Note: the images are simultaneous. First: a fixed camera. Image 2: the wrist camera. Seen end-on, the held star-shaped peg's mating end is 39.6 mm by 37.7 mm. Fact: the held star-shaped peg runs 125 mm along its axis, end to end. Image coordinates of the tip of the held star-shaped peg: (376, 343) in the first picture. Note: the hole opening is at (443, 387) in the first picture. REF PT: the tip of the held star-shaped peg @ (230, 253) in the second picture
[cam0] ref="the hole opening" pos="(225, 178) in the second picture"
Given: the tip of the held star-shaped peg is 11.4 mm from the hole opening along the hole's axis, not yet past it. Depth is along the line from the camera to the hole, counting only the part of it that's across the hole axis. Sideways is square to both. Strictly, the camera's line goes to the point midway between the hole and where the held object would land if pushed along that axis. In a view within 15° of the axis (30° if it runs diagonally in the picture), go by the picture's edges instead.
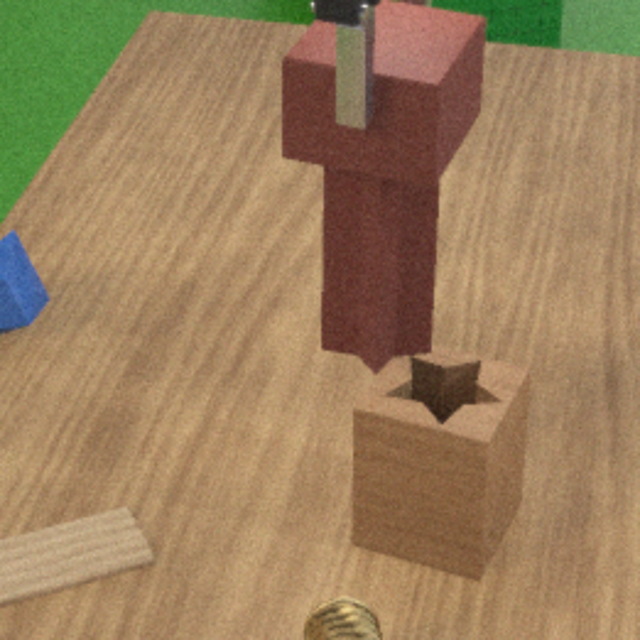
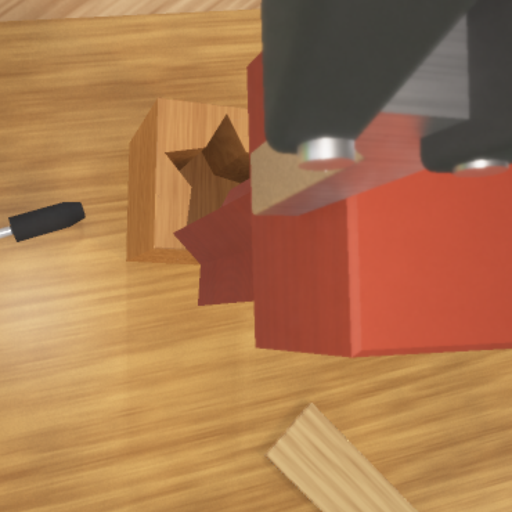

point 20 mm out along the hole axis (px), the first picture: (446, 341)
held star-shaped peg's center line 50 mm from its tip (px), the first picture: (380, 227)
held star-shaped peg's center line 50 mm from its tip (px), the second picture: (295, 234)
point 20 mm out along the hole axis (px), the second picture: (243, 166)
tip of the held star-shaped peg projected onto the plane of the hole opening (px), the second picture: (221, 256)
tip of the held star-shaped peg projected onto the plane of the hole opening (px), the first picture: (375, 368)
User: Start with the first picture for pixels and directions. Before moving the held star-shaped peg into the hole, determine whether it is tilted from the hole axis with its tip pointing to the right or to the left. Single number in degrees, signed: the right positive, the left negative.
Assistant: -1
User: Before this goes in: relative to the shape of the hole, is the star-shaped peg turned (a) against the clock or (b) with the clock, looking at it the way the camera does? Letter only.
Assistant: a
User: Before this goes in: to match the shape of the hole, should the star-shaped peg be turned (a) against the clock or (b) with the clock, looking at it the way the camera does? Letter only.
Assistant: b
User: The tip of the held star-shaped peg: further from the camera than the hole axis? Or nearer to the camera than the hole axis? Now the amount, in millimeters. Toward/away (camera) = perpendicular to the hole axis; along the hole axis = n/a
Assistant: further, 10 mm
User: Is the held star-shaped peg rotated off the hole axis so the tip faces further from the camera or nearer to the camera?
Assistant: further
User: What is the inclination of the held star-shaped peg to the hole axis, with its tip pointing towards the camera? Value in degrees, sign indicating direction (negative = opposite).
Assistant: -2
